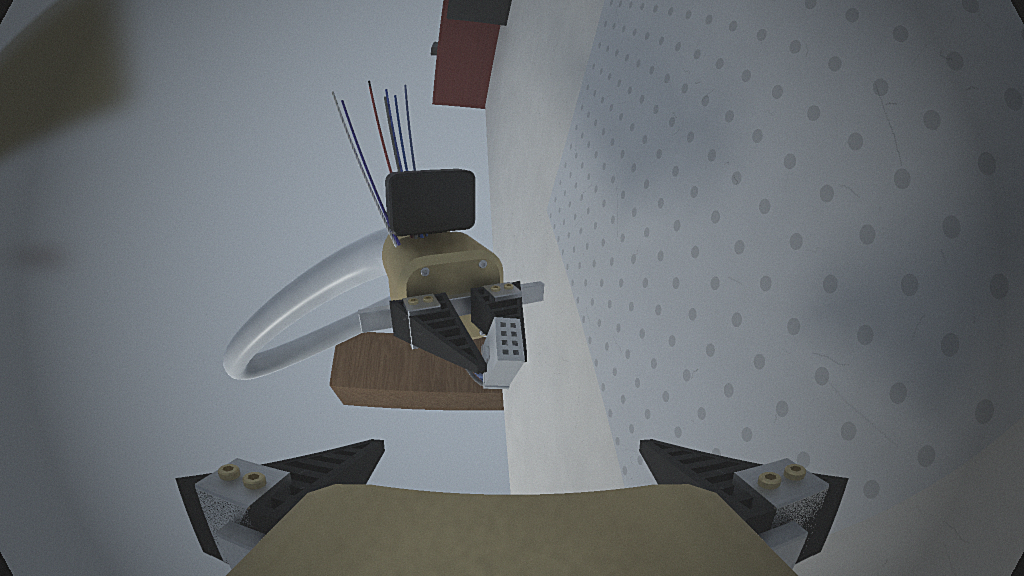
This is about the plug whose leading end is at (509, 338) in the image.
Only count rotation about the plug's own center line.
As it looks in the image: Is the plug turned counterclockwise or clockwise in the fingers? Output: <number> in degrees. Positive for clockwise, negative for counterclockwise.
17
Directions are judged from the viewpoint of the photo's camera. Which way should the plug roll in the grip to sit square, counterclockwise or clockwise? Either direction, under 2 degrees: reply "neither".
Counterclockwise
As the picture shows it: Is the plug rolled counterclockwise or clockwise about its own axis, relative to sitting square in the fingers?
Clockwise
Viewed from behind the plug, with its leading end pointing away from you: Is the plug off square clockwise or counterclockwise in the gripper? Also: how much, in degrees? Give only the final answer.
17 degrees counterclockwise
